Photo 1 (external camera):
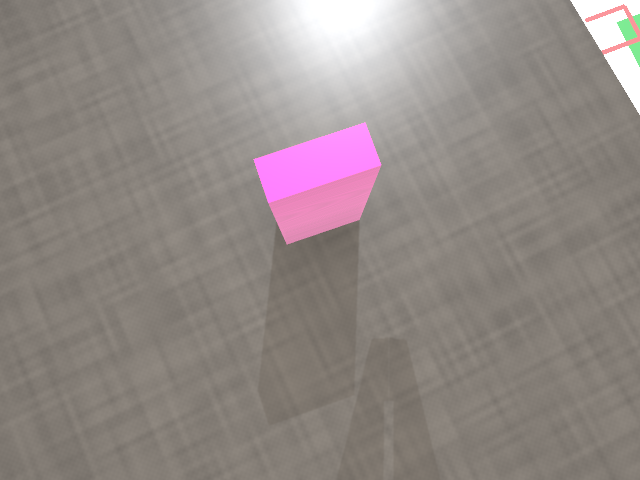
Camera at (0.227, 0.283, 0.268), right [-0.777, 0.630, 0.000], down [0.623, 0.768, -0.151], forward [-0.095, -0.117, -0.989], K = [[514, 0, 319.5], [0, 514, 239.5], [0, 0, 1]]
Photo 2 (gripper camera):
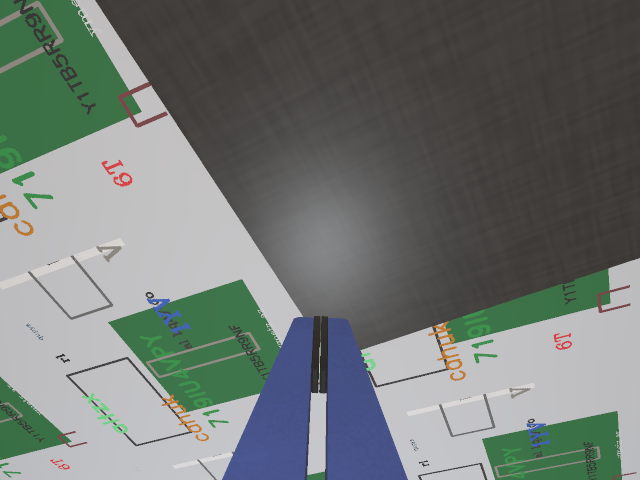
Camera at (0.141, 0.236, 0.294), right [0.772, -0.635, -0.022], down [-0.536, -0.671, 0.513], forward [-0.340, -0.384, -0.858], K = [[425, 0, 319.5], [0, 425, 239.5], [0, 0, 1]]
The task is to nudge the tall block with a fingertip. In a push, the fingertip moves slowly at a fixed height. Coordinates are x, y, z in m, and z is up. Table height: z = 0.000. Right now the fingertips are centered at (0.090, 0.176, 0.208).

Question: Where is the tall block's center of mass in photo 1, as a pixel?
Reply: (317, 196)
